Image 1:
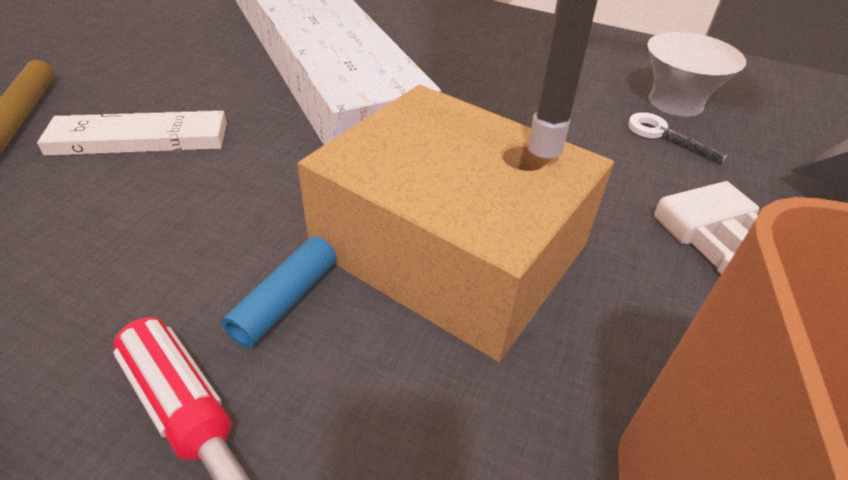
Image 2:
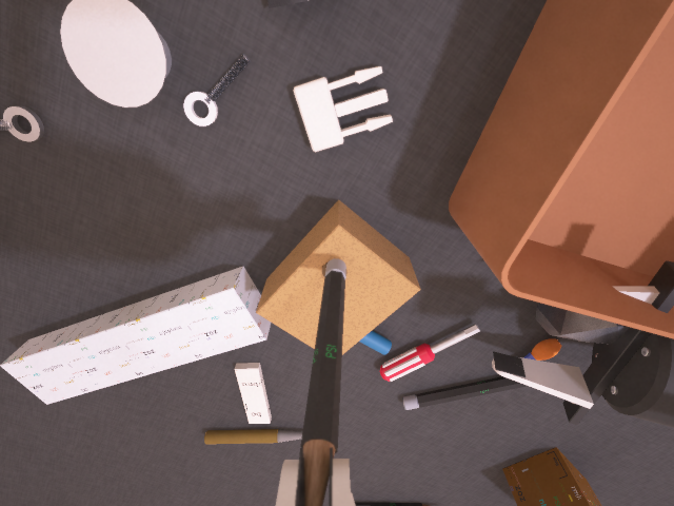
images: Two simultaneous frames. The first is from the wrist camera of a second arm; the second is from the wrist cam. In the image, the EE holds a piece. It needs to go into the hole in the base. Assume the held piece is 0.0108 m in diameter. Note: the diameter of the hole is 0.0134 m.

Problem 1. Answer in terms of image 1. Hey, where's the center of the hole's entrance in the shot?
(524, 156)
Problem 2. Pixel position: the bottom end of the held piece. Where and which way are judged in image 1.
(544, 151)
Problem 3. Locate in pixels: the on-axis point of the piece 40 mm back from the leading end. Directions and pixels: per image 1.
(572, 22)
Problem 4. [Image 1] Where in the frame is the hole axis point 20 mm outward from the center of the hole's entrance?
(535, 100)
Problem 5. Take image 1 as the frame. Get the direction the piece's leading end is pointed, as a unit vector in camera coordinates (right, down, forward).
[-0.04, 0.75, 0.67]
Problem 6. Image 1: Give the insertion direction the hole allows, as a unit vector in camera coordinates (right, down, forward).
[-0.04, 0.72, 0.70]
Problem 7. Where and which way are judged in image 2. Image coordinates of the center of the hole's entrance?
(333, 271)
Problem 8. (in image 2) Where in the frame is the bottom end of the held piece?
(336, 266)
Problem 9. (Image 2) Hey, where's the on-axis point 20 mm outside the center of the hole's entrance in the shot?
(333, 292)
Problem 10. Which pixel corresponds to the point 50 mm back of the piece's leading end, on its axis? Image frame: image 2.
(330, 328)
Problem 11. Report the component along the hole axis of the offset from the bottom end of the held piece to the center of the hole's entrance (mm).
3 mm
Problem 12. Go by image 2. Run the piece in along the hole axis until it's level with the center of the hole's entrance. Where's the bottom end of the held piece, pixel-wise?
(336, 263)
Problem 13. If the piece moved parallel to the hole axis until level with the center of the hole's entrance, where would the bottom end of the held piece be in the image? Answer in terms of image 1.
(542, 159)
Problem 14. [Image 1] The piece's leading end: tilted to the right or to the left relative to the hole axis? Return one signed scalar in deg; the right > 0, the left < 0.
+1
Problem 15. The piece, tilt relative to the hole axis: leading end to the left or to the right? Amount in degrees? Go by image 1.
right, 1 degree
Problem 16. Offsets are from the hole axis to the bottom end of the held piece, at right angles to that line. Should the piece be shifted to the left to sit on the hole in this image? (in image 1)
Yes
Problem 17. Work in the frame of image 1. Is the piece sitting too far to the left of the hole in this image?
No
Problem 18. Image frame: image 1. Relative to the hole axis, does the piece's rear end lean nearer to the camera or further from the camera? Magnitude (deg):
further, 2 degrees
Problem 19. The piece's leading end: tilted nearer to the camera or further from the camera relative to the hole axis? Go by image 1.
nearer
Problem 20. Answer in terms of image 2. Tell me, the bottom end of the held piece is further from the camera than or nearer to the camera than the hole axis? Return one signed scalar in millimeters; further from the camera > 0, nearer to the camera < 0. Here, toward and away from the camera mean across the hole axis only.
-6
